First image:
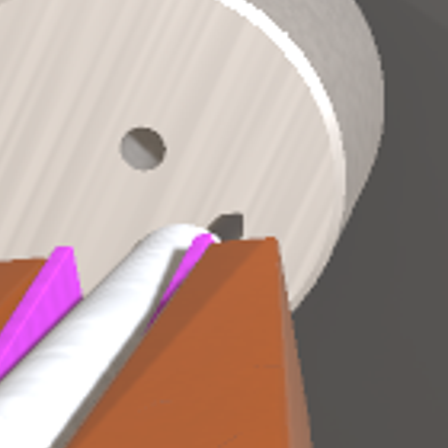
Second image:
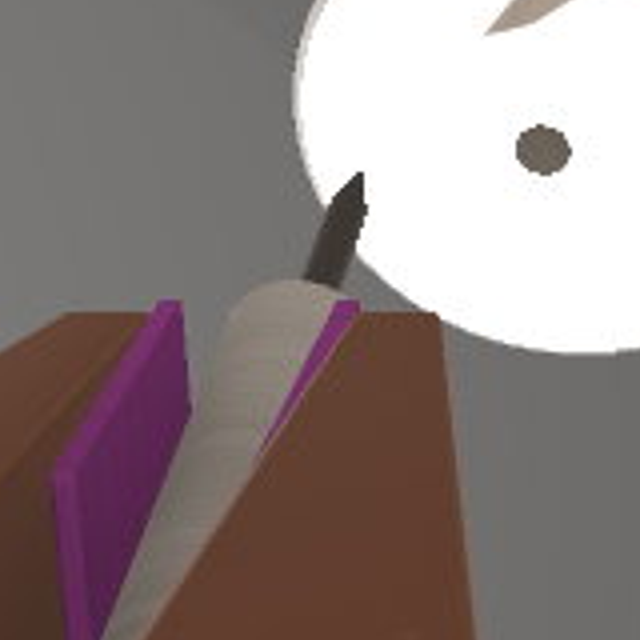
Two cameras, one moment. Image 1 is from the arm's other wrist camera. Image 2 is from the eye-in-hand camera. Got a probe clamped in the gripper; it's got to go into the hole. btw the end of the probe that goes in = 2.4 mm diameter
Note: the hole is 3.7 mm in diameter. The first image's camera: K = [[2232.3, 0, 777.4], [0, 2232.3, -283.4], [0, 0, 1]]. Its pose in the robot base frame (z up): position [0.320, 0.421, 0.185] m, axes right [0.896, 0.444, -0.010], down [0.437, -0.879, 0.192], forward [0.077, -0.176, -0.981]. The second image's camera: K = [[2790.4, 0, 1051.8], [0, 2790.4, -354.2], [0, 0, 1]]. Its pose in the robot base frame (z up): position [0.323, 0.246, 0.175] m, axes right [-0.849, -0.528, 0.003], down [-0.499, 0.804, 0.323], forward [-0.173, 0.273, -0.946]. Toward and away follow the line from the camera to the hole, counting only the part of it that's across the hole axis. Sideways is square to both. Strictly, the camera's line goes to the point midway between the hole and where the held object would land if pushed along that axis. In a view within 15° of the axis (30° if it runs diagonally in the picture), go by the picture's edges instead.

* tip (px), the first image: (240, 215)
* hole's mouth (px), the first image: (142, 148)
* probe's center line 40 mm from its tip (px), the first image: (58, 421)
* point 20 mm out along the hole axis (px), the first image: (61, 256)
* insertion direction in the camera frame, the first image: [0.01, -0.19, 0.98]
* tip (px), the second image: (360, 173)
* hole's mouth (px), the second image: (542, 150)
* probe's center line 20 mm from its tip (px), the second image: (280, 396)
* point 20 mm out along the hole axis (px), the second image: (483, 324)
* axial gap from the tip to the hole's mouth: 8 mm
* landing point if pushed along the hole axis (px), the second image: (390, 108)
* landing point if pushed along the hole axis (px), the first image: (265, 173)
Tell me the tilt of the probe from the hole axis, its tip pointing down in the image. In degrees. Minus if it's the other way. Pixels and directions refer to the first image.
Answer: 7
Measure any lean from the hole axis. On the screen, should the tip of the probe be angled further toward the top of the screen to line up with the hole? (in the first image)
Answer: Yes
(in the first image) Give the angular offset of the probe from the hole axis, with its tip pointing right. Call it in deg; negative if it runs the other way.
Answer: 1
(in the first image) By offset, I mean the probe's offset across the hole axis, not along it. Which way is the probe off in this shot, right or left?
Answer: It's off to the right.
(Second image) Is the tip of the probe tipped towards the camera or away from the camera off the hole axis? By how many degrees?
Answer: towards, 6 degrees
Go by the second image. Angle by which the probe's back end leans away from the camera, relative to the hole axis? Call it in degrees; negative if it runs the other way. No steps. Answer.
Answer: 6
